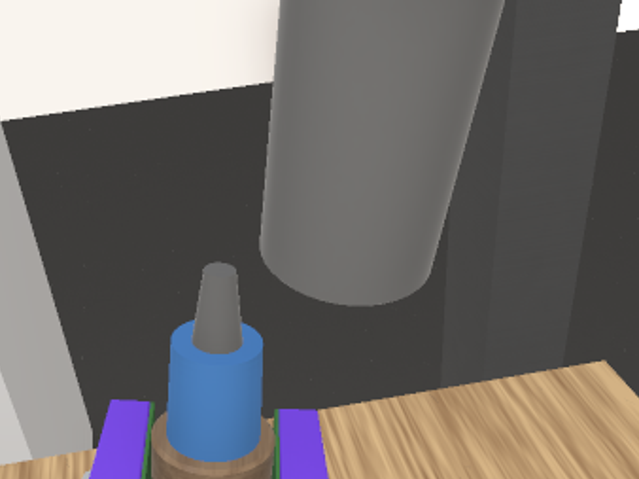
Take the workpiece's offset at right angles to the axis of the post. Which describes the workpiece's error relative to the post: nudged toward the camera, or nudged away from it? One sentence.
It's nudged toward the camera.

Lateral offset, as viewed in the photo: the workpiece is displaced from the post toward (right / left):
Right

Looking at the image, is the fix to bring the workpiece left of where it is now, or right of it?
The fix is to bring it left.

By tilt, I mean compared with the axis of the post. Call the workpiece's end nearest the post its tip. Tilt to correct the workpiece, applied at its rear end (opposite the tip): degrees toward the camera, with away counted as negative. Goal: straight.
-9°

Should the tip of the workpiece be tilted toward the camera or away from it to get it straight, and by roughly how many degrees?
Toward the camera, 9°
